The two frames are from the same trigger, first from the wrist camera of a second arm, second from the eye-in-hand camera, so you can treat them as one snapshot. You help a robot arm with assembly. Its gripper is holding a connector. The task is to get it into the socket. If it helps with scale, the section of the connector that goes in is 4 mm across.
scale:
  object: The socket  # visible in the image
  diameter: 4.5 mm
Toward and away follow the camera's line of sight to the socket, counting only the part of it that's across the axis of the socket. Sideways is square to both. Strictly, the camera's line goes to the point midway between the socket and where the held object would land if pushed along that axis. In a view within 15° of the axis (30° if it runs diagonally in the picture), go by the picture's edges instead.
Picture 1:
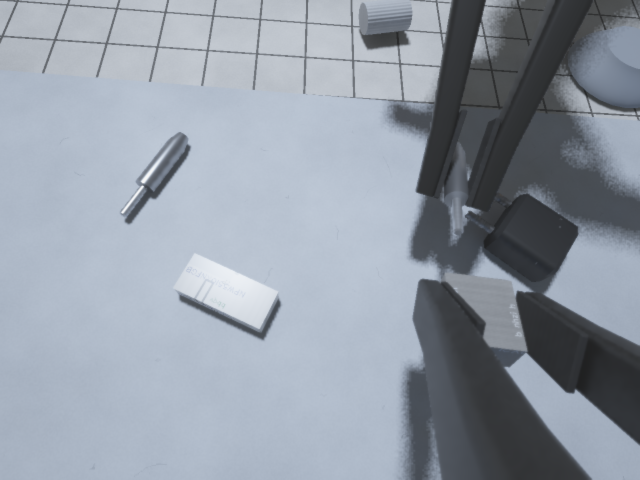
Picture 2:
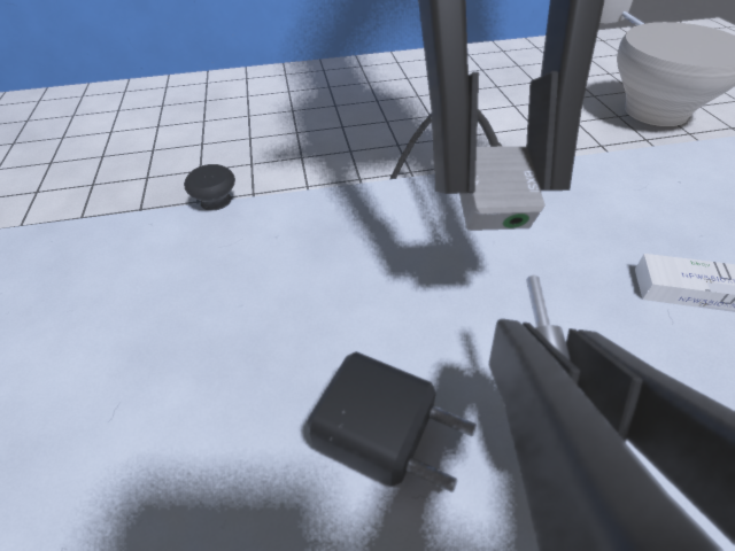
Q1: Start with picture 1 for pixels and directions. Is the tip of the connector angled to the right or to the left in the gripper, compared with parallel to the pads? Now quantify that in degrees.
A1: Right, 9°

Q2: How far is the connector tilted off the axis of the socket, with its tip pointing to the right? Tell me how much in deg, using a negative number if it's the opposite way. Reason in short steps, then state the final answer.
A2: Tip at (458, 232)
30 mm back along its center line: (455, 179)
If it were straight, that would be at (451, 180)
The difference has a component of 4.6 px to the right
At about 2.43 px/mm, that's 4.6 / 2.43 = 1.9 mm
Its rear end leans asin(1.9 / 30) = 4° that way, so its tip points to the left
Final answer: -4

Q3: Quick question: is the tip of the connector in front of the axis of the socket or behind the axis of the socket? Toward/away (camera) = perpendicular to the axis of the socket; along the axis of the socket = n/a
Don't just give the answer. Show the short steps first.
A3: Picture 1: tip at (458, 232), socket at (461, 282)
Picture 2: tip at (532, 277), socket at (515, 220)
Let g be the gap along the axis, d the offset away from picture 1's camera, and s the offset to the right in picture 1
s ≈ 1.2 mm
In picture 1 it looks 19.3 mm out along the axis: 0.84 g - 0.55 d = 19.3
In picture 2 it looks 18.1 mm out along the axis: 0.86 g + 0.33 d - 0.38 s = 18.1
Solving: g = 22.1 mm, d = -1.3 mm
Final answer: In front

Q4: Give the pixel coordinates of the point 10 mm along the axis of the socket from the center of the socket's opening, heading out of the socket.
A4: (458, 260)

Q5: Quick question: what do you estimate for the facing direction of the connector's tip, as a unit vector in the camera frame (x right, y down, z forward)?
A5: [-0.17, 0.78, -0.60]

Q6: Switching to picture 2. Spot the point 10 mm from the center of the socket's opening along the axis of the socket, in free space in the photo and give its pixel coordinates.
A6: (522, 246)

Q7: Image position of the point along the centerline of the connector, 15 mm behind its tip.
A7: (542, 322)

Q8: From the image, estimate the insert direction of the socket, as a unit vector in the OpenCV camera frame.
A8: [-0.08, -0.89, 0.45]

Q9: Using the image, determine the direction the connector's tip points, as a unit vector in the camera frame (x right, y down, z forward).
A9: [-0.02, -0.88, 0.48]

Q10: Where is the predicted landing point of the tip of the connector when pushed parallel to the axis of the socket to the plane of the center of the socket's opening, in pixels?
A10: (516, 217)

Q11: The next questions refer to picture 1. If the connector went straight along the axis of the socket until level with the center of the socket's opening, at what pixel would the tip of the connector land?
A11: (464, 279)

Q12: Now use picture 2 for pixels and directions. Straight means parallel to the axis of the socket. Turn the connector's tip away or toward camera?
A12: toward

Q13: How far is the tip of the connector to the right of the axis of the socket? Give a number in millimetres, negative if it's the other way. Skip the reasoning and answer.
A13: 0.3
